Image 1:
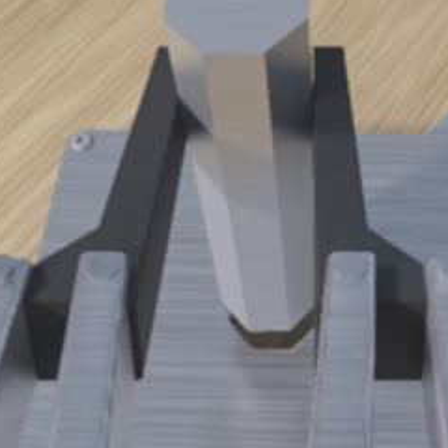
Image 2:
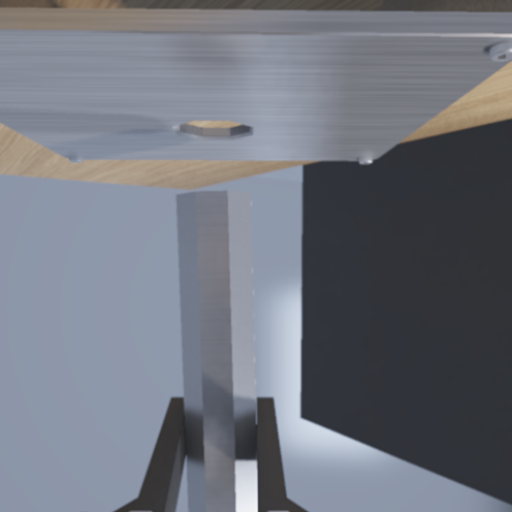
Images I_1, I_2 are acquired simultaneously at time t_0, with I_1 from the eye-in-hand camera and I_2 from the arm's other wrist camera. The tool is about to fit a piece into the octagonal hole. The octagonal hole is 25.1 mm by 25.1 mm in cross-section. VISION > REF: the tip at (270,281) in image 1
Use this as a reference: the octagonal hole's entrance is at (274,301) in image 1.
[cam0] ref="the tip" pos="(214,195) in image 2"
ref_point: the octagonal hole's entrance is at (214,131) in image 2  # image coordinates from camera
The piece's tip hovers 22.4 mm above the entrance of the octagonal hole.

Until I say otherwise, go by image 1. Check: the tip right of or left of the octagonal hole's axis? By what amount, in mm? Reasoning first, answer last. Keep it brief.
Tip at (270,281), octagonal hole at (274,301)
Gap along the axis ≈ 22.4 mm
Pushed straight in, it lands at (273,316)
Its miss has a component of 2.3 px left
Scale that way ≈ 3.58 px/mm
Offset = 2.3 / 3.58 = 0.6 mm
Answer: left, 0.6 mm

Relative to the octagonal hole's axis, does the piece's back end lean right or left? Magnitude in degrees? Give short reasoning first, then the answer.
Tip at (270,281)
50 mm back along its center line: (259,184)
If it were straight, that would be at (264,184)
The difference has a component of 5.1 px left
At about 4.48 px/mm, that's 5.1 / 4.48 = 1.1 mm
Its back end leans asin(1.1 / 50) = 1° that way, so its tip points right
Answer: left, 1°

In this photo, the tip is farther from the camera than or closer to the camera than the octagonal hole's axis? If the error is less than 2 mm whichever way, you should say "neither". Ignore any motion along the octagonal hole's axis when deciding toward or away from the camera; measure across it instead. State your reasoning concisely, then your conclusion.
Image 1: tip at (270,281), octagonal hole at (274,301)
Image 2: tip at (214,195), octagonal hole at (214,131)
Let g be the gap along the axis, d the offset away from image 1's camera, and s the offset to the right in image 1
s ≈ -0.6 mm
In image 1 it looks 4.9 mm out along the axis: 0.38 g + 0.92 d = 4.9
In image 2 it looks 20.9 mm out along the axis: 0.97 g + 0.23 d + 0.04 s = 20.9
Solving: g = 22.5 mm, d = -4.0 mm
Answer: closer
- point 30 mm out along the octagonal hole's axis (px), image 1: (271,252)
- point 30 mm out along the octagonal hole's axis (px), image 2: (214,218)
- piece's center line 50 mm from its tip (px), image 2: (219,339)
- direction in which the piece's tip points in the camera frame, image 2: [-0.02, -0.99, -0.11]
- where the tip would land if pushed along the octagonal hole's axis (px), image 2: (214,128)
